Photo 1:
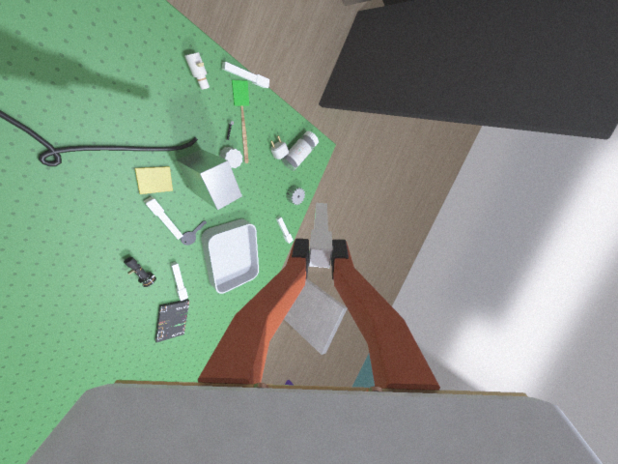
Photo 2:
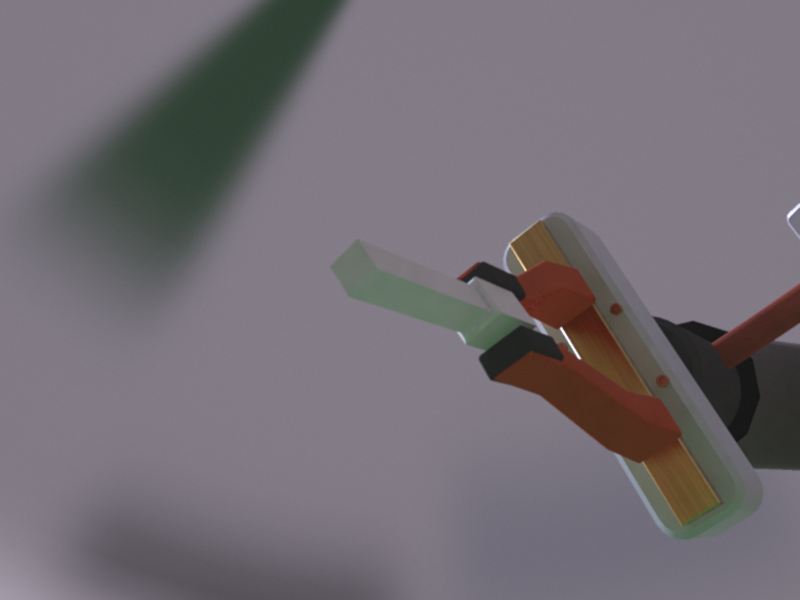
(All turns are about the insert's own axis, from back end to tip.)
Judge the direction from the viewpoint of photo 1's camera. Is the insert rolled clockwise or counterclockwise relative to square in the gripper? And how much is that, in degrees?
6 degrees clockwise

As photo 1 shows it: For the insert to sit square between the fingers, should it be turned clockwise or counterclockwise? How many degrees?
6 degrees counterclockwise

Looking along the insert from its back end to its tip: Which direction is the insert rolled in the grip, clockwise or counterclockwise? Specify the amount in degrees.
6 degrees clockwise
